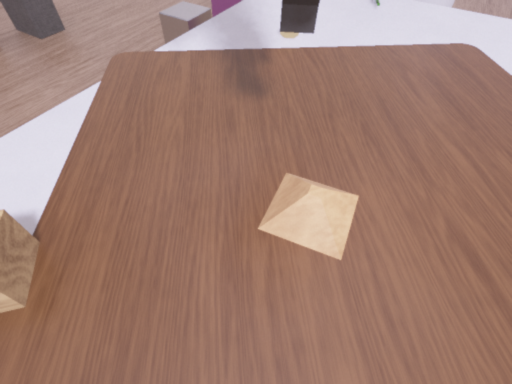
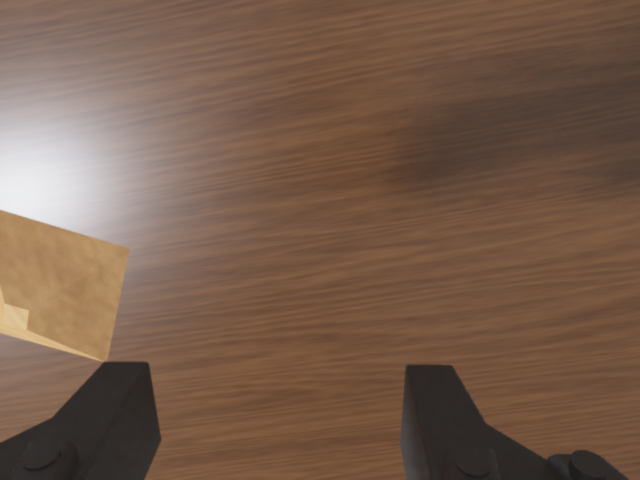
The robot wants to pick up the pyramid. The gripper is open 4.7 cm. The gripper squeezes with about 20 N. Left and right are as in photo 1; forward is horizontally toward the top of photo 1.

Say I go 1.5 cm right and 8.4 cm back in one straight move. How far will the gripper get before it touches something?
All the way
